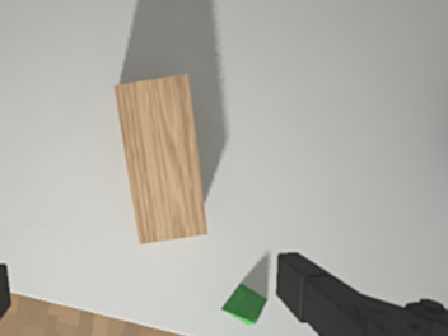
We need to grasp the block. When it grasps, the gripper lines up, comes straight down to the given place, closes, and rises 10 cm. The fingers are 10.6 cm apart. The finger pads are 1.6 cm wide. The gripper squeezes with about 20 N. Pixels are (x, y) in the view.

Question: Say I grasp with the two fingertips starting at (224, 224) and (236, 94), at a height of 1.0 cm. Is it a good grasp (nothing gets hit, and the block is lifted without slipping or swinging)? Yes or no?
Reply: No
